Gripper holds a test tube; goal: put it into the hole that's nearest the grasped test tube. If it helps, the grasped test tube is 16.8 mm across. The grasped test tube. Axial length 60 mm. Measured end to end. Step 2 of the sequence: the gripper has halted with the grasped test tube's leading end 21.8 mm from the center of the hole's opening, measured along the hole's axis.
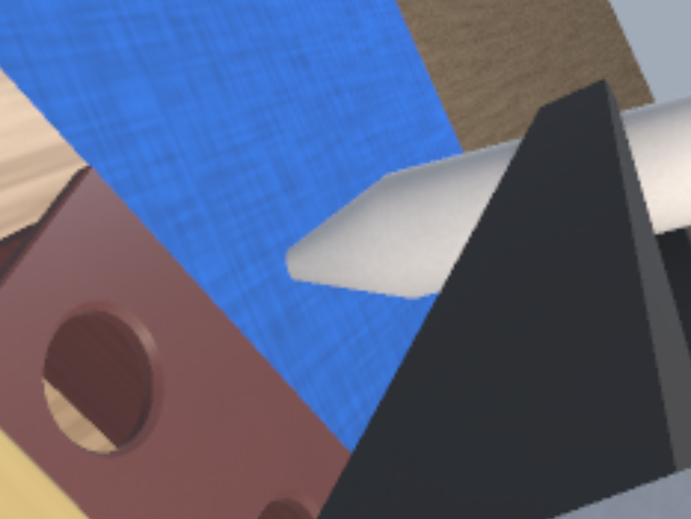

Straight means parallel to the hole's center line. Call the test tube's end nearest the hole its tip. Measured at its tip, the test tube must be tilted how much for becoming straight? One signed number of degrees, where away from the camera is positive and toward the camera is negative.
+12.2°

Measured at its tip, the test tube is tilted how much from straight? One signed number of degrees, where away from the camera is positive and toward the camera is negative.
-12.2°

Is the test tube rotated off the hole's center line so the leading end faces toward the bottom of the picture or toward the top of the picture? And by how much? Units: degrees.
up, 8.6 degrees

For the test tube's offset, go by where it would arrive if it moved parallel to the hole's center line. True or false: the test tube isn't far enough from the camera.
False

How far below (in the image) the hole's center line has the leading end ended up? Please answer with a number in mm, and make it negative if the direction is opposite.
-3.7

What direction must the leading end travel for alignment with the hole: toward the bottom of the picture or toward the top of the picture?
down

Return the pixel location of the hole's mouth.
(107, 376)

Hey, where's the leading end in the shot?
(292, 264)

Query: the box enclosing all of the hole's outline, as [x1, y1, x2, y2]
[49, 308, 158, 449]

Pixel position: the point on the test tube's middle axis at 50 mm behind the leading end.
(653, 168)

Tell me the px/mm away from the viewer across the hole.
6.3

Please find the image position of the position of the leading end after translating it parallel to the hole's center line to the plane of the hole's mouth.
(161, 322)
